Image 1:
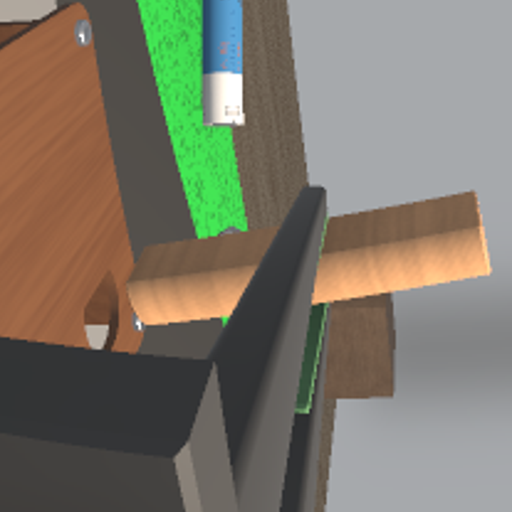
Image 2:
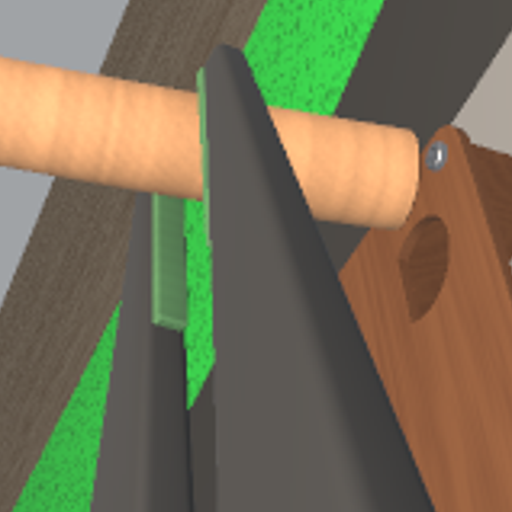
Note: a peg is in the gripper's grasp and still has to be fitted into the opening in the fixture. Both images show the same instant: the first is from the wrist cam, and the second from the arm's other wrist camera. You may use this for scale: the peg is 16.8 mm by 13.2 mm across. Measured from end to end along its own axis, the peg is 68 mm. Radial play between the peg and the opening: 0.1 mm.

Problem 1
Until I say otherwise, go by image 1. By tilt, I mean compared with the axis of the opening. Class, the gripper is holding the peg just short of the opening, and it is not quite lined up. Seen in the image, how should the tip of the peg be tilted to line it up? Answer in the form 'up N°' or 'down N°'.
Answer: up 8°
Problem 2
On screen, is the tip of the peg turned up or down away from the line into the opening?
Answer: down
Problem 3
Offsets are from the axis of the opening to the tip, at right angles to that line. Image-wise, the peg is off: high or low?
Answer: High
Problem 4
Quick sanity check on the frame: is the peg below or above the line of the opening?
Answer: Above
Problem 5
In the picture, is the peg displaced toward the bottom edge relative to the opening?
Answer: No
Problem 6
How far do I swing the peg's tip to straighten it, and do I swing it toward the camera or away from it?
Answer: 5°, toward the camera
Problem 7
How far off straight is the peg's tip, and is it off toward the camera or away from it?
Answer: 5°, away from the camera
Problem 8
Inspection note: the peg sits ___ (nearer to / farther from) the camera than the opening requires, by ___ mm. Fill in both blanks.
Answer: Farther from, 15 mm
